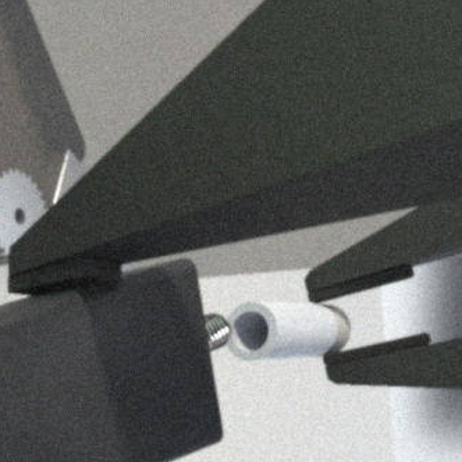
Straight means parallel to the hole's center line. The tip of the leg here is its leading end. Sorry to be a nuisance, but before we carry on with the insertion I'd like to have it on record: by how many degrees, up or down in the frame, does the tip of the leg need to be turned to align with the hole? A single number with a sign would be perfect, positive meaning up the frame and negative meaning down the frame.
-12°
